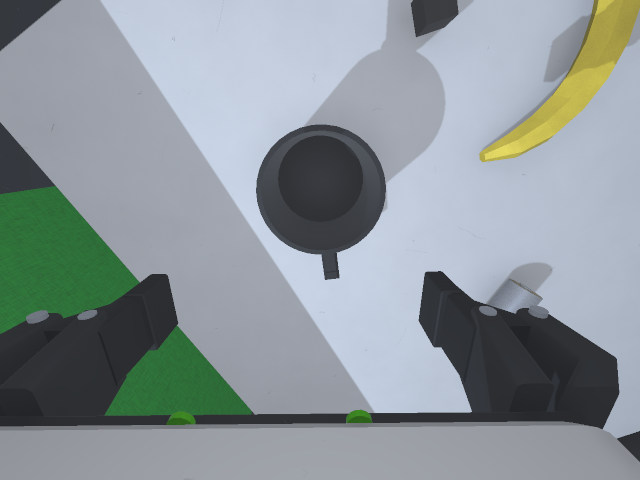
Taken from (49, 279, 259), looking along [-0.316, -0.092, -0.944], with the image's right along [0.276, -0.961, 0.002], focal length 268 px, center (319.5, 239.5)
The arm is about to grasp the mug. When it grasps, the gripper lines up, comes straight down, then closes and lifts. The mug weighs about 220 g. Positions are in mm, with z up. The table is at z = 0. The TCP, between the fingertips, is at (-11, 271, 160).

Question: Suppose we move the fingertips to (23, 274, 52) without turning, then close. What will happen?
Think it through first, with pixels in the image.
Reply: Open fingertips: (248, 184) and (384, 183)
Their height above the table: 52 mm
Way in: clear.
The fingers overlap it by 28 mm from their tips.
Width at the pads: 86 mm
Once gripped, the pads press on it head-on.
Weight: about 220 g
Center of mass: (321, 191), 8 mm horizontally from the middle of where it's gripped
The pads can hold that.
Answer: It's held firmly, and lifts cleanly.
